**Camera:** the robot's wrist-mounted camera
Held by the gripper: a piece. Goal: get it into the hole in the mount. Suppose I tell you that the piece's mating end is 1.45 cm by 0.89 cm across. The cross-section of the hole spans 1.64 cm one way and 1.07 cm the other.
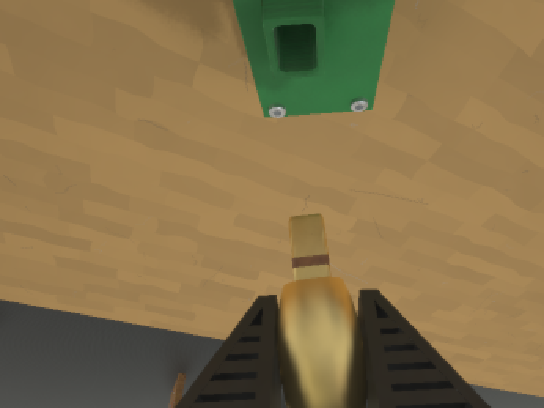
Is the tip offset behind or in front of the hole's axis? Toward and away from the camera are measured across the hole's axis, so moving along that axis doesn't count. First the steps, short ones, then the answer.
Tip at (306, 225), hole at (296, 51)
Gap along the axis ≈ 46.3 mm
Pushed straight in, it lands at (297, 56)
Its miss has a component of 4.7 px away from the viewer
Scale that way ≈ 2.8 px/mm
Offset = 4.7 / 2.8 = 1.7 mm
Answer: behind

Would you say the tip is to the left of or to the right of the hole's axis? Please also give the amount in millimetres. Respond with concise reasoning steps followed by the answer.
Tip at (306, 225), hole at (296, 51)
Gap along the axis ≈ 46.3 mm
Pushed straight in, it lands at (297, 56)
Its miss has a component of 0.3 px to the right
Scale that way ≈ 3.74 px/mm
Offset = 0.3 / 3.74 = 0.1 mm
Answer: right, 0.1 mm

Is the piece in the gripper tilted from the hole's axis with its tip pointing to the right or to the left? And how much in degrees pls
left, 3°

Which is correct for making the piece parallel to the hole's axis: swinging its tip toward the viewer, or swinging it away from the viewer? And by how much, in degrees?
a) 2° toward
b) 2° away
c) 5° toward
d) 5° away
c

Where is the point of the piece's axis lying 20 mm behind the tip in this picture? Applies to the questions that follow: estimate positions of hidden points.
(315, 299)

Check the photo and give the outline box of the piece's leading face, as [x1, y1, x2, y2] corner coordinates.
[289, 213, 321, 235]

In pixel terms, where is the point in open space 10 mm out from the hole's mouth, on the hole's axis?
(298, 88)
